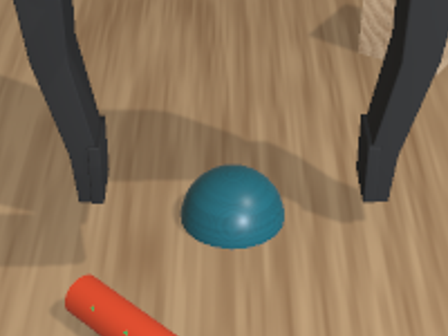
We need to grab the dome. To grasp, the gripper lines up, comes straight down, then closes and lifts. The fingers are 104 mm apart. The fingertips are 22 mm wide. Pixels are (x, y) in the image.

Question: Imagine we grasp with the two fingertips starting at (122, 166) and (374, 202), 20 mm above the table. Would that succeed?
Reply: No.
